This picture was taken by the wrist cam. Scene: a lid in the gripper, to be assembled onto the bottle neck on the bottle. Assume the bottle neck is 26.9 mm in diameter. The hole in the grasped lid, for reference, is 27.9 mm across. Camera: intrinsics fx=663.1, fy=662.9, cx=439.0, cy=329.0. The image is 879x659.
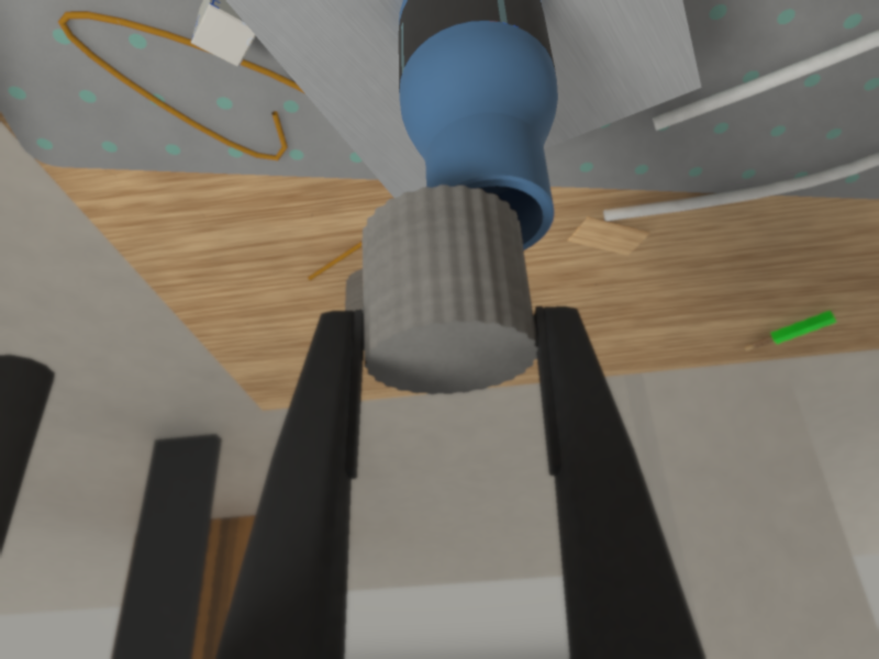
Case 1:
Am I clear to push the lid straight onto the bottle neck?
Not yet. Swing the lid's back end 4° toward the camera, pivoting on its leading end. Move the lid 10.6 mm right and 3.7 mm away from the camera. Then push it straight on.
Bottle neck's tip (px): (491, 222)
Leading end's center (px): (441, 236)
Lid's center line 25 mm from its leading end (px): (450, 346)
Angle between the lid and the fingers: 5°
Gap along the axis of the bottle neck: 5.6 mm
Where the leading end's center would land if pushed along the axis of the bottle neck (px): (440, 215)
